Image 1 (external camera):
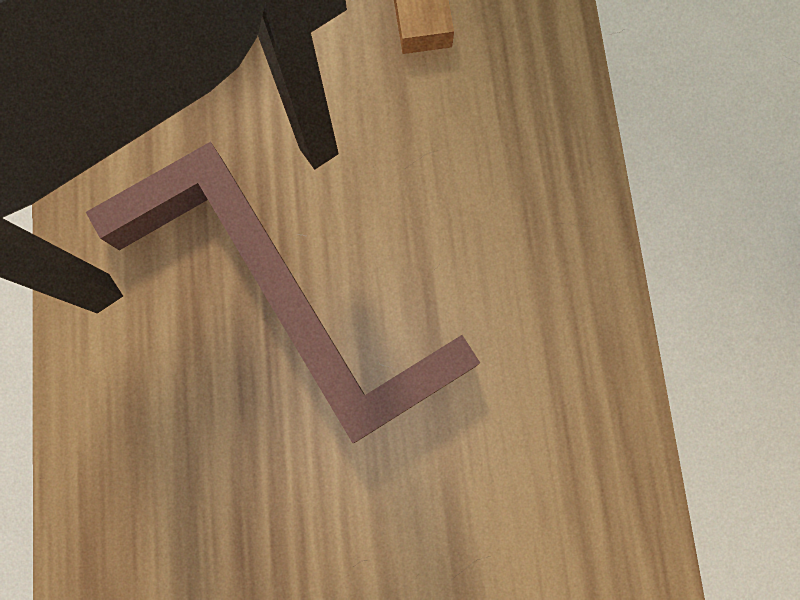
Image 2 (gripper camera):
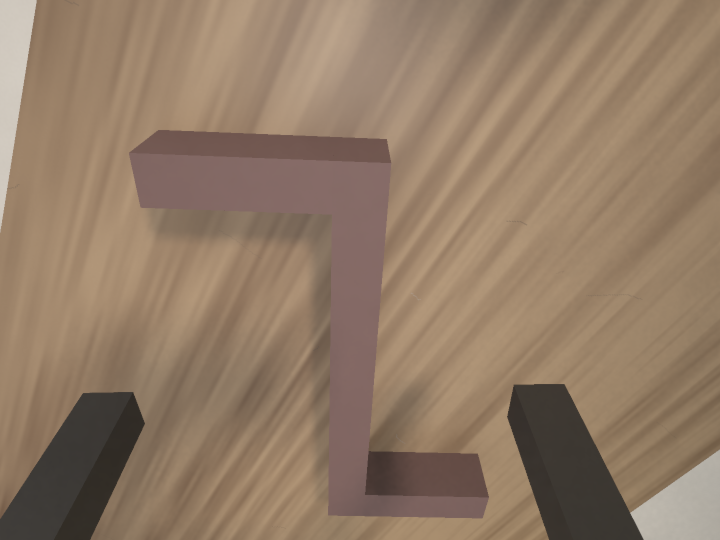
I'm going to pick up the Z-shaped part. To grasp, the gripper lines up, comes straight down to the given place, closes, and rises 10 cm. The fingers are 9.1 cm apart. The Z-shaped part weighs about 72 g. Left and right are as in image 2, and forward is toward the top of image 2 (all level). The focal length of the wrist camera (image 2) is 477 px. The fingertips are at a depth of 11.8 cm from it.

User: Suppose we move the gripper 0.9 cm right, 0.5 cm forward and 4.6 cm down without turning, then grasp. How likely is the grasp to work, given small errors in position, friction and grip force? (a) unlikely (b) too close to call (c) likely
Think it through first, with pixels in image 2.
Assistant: Open fingertips: (220, 283) and (499, 278)
Their height above the table: 0.8 cm
Way in: clear.
The fingers overlap it by 1.3 cm from their tips.
Width at the pads: 1.5 cm
Once gripped, the pads press on it head-on.
Weight: about 72 g
Center of mass: (352, 361), 3.3 cm horizontally from the middle of where it's gripped
The pads can hold that.
Answer: c

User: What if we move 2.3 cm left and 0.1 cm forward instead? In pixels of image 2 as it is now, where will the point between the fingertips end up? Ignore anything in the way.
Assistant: (230, 396)

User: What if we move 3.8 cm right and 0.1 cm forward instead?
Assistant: (478, 394)

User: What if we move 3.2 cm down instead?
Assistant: (330, 320)

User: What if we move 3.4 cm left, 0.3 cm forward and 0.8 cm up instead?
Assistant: (175, 419)

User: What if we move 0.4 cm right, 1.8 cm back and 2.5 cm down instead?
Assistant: (343, 380)

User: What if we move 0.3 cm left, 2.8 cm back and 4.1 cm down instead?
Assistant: (327, 367)
